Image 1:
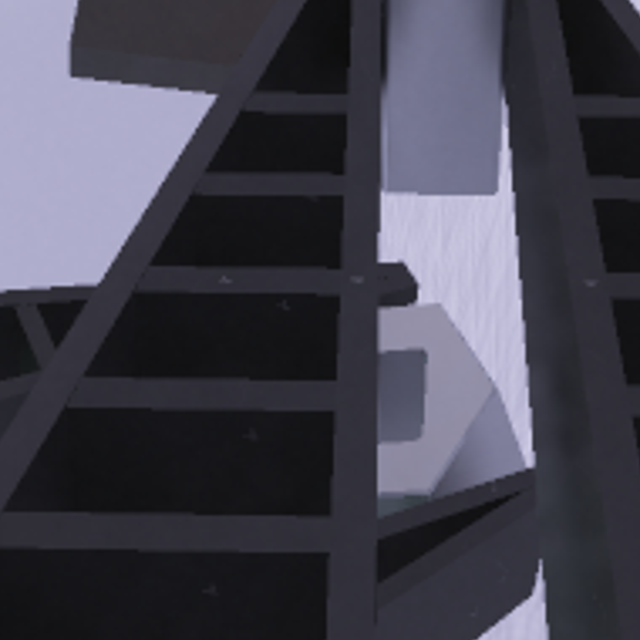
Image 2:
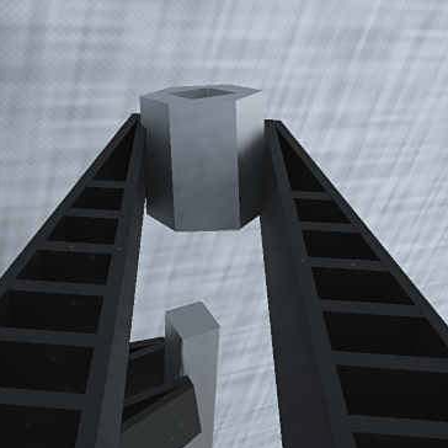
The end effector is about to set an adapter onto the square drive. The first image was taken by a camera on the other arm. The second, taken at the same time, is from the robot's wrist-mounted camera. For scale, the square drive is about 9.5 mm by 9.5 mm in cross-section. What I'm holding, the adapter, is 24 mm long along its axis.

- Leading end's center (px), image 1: x=373, y=397
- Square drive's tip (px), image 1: x=438, y=151
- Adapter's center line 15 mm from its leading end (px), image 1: x=412, y=484
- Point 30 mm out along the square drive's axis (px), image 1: x=430, y=380
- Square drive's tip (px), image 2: x=192, y=319
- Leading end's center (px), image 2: x=205, y=213
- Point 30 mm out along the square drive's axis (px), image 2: x=196, y=206
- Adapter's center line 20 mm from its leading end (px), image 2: x=201, y=113
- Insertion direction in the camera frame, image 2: [0.01, 0.91, 0.43]
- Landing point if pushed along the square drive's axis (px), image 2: x=200, y=336
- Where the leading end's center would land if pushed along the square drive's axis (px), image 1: x=374, y=157
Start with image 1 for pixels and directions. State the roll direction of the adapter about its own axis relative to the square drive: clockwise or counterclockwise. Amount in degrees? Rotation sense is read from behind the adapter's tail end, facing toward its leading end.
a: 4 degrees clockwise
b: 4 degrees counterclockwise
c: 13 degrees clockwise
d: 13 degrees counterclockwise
b
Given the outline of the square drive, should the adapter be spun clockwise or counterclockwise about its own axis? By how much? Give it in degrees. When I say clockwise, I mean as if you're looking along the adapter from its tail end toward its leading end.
Clockwise, 4 degrees
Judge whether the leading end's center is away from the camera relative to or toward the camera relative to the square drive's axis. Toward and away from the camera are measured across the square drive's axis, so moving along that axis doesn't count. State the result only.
Toward
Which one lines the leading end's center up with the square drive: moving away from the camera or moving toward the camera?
Away
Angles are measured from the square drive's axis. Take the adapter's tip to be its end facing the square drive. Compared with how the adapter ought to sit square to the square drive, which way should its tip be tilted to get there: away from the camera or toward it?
Away from the camera
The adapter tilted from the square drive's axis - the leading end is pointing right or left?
Left
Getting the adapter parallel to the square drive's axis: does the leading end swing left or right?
Right
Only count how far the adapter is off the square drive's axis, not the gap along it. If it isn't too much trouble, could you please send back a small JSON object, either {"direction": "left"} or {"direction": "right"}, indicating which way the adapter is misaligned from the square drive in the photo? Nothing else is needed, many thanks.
{"direction": "left"}
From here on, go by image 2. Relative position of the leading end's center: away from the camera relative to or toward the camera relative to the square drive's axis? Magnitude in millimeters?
Toward, 4.9 mm
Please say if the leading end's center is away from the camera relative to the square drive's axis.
No
